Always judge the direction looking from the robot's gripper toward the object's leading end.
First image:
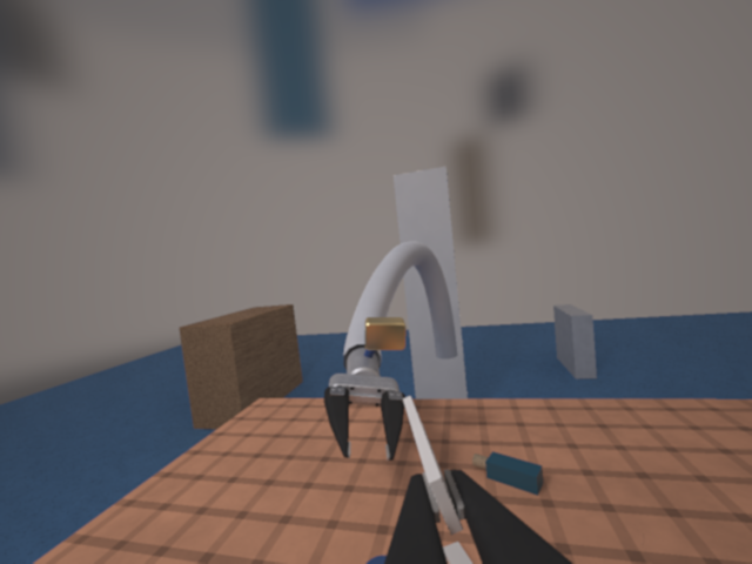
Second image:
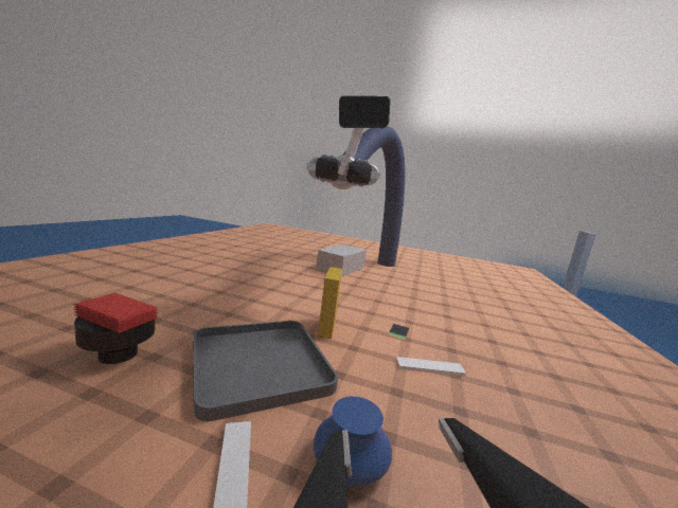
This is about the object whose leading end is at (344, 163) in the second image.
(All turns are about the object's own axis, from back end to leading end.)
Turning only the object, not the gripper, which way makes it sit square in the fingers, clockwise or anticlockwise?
clockwise
